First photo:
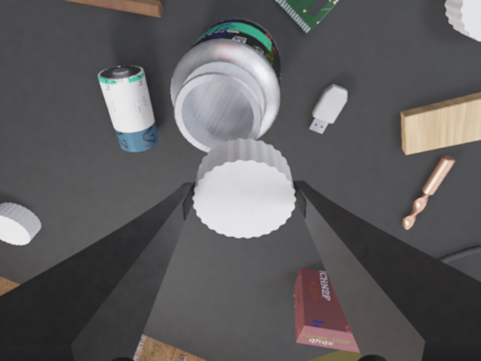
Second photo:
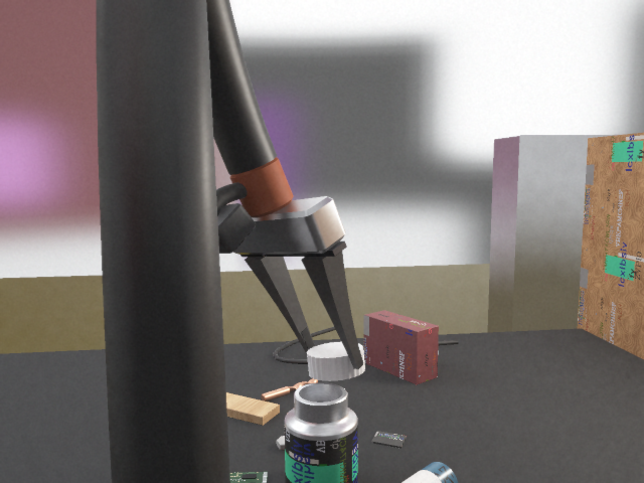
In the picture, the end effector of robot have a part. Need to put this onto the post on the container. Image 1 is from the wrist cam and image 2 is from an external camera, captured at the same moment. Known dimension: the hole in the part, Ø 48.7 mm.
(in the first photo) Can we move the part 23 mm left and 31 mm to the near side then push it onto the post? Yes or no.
No. Swing the part's back end 6.0° left and 2.9° to the far side, pivoting on its leading end. Then make that move, and push it straight on.
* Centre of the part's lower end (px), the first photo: (243, 179)
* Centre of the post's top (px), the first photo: (217, 118)
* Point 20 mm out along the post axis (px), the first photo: (210, 137)
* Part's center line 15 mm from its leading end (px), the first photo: (244, 195)
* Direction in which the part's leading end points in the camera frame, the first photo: [0.00, -0.60, 0.80]
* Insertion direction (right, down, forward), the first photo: [0.11, -0.62, 0.78]
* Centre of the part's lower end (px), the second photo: (337, 371)
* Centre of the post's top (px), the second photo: (320, 392)
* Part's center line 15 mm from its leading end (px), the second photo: (335, 355)
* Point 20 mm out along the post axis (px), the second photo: (320, 371)
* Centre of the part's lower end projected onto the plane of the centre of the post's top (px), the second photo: (337, 377)
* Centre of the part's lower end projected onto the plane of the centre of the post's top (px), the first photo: (244, 172)
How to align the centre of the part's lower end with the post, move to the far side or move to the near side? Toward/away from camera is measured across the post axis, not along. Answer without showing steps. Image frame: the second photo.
Near side
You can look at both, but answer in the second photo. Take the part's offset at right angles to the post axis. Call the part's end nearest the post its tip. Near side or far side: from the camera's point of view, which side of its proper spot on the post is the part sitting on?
Far side
